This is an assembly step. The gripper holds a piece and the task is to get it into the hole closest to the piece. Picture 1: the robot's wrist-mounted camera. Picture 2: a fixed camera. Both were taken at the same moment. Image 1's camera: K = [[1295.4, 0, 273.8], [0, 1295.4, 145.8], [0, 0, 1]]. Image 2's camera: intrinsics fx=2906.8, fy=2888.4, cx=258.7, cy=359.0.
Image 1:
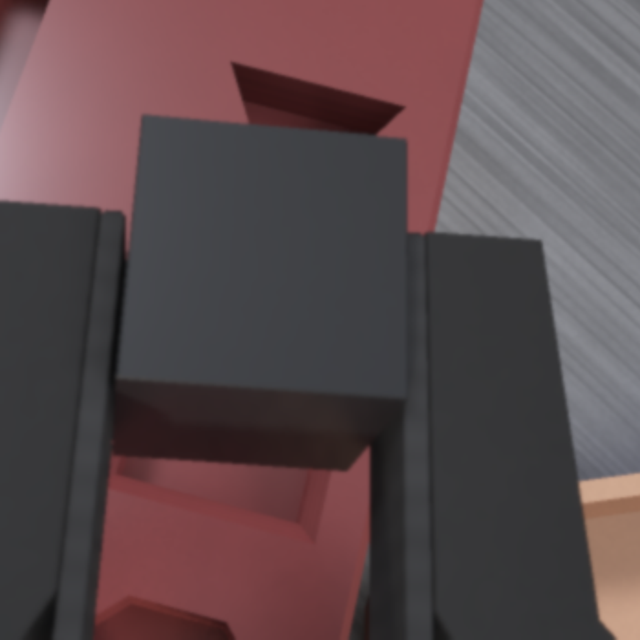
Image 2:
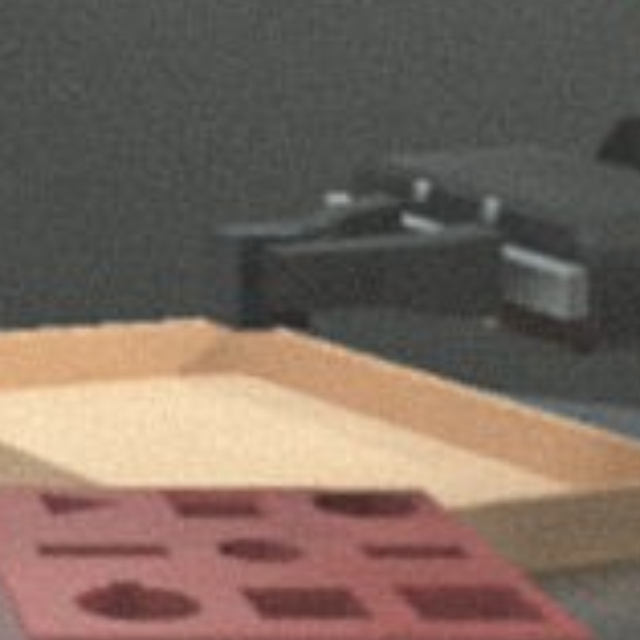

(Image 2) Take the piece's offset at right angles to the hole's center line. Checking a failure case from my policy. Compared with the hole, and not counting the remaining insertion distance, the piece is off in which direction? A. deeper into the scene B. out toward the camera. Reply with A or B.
A
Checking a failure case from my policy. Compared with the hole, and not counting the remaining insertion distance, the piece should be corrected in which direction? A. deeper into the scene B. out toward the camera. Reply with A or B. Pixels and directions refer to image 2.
B
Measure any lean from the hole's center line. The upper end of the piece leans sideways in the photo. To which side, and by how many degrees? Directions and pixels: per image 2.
Left, 2°
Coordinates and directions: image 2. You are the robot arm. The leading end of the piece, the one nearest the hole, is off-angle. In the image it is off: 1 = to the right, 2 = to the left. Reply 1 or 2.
1
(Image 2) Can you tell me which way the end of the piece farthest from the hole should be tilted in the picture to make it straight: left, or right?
Right
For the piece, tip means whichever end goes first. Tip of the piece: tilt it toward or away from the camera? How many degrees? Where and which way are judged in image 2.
Away, 2°
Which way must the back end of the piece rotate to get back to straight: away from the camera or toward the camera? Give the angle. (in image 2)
Toward the camera, 2°
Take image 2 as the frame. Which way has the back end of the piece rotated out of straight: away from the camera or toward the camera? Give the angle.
Away from the camera, 2°
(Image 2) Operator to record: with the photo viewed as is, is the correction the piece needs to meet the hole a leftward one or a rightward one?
Leftward
